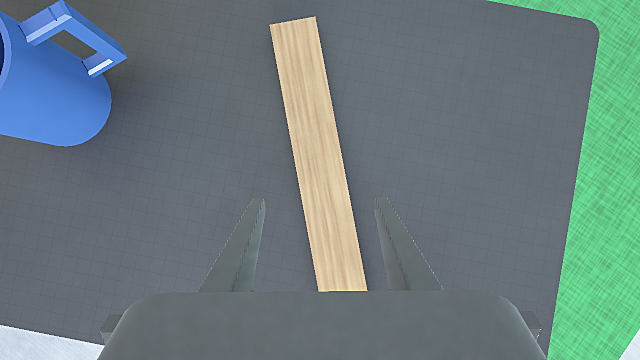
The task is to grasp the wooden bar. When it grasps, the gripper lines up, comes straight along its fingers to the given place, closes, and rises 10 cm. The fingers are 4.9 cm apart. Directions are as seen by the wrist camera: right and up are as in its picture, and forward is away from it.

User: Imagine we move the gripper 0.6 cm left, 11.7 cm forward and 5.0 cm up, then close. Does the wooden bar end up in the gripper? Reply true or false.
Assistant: true

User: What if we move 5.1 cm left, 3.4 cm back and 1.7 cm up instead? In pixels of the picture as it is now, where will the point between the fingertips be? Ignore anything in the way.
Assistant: (179, 161)

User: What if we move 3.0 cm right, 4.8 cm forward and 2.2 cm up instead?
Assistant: (372, 160)

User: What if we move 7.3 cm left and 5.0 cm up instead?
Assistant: (157, 91)

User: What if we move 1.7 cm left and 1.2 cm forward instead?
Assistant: (285, 202)
